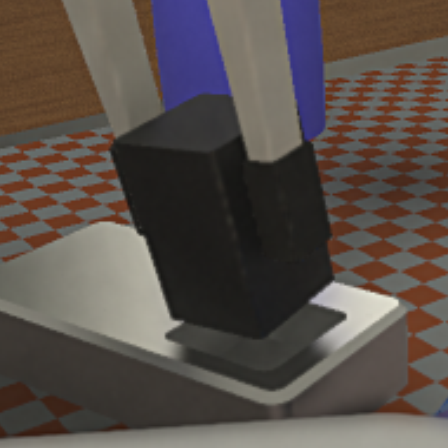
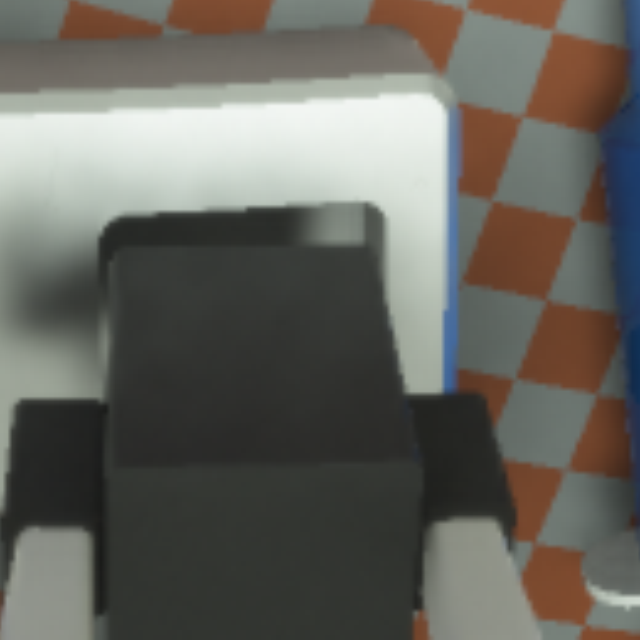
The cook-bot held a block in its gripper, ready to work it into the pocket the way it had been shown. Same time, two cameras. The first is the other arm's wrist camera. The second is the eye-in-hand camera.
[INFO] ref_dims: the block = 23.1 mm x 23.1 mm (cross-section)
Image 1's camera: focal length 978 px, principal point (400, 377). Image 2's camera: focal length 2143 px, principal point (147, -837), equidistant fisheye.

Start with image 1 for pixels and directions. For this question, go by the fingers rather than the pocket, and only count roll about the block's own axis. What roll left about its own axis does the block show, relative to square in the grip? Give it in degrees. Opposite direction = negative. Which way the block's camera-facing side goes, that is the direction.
0
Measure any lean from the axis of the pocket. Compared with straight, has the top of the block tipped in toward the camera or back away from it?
It has tipped 2 degrees in toward the camera.
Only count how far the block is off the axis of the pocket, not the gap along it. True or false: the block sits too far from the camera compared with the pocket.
True
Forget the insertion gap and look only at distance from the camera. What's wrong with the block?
Too far from the camera.
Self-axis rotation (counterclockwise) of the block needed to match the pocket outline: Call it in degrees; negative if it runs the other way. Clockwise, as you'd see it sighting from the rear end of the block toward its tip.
+1
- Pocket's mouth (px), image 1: (257, 325)
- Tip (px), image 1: (253, 298)
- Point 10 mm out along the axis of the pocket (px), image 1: (252, 278)
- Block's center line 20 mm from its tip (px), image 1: (227, 201)
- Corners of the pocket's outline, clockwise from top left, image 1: (158, 337), (248, 284), (352, 314), (268, 373)
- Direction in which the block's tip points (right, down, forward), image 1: [0.15, 0.82, 0.56]
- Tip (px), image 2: (243, 353)
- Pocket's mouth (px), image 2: (244, 335)
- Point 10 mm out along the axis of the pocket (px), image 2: (259, 380)
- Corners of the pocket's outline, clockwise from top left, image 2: (97, 215), (387, 198), (384, 445), (104, 465)
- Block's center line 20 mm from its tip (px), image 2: (253, 477)
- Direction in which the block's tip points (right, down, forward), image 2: [0.00, 0.00, 1.00]
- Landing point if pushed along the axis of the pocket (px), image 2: (236, 330)
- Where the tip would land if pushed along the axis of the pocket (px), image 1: (256, 323)
